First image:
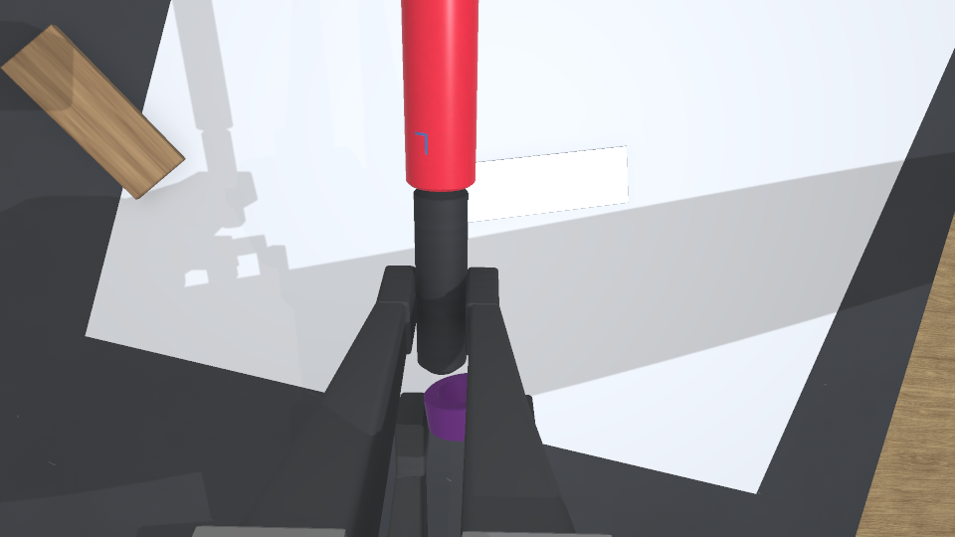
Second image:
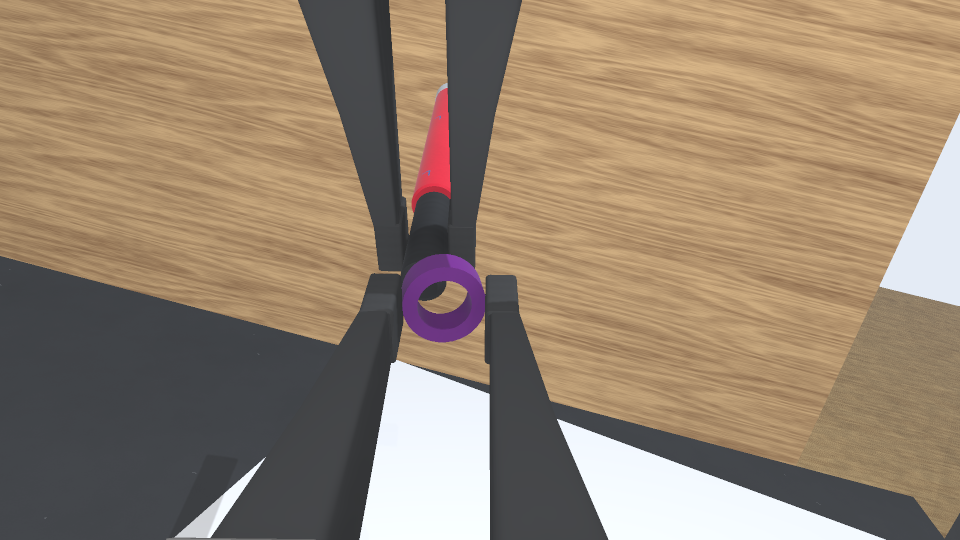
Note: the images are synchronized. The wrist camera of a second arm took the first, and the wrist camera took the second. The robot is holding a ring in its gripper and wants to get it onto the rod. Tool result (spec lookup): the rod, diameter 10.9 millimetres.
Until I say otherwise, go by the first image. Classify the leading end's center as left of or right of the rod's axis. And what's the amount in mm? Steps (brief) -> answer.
Leading end at (462, 389), rod at (441, 366)
Gap along the axis ≈ 4.8 mm
Pushed straight on, it lands at (462, 371)
Its miss has a component of 21.1 px right
Scale that way ≈ 4.49 px/mm
Offset = 21.1 / 4.49 = 4.7 mm
=> 4.7 mm right
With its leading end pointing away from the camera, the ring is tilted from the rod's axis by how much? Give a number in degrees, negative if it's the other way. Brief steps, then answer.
Leading end at (462, 389)
10 mm back along its center line: (468, 429)
If it were straight, that would be at (462, 426)
The difference has a component of 3.7 px closer to the camera
At about 2.75 px/mm, that's 3.7 / 2.75 = 1.3 mm
Its tail end leans asin(1.3 / 10) = 7° that way, so its leading end points farther from the camera
=> 7
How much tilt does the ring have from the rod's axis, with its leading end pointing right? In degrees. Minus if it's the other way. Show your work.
Leading end at (462, 389)
10 mm back along its center line: (468, 429)
If it were straight, that would be at (462, 426)
The difference has a component of 6.1 px right
At about 4.35 px/mm, that's 6.1 / 4.35 = 1.4 mm
Its tail end leans asin(1.4 / 10) = 8° that way, so its leading end points left
=> -8
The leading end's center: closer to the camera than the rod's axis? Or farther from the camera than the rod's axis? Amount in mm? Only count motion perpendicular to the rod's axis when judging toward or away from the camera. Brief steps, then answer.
The first image: leading end at (462, 389), rod at (441, 366)
The second image: leading end at (441, 290), rod at (422, 286)
Let g be the gap along the axis, d the offset away from the first image's camera, and s the offset to the right in the first image
s ≈ 4.7 mm
In the first image it looks 5.3 mm out along the axis: 0.84 g - 0.54 d + 0.01 s = 5.3
In the second image it looks 0.3 mm out along the axis: 0.55 g + 0.83 d - 0.1 s = 0.3
Solving: g = 4.8 mm, d = -2.3 mm
=> 2.3 mm closer
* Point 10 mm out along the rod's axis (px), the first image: (442, 403)
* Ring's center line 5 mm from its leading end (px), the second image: (443, 300)
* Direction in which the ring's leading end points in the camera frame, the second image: [-0.14, -0.39, 0.91]
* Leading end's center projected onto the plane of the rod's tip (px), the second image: (442, 279)
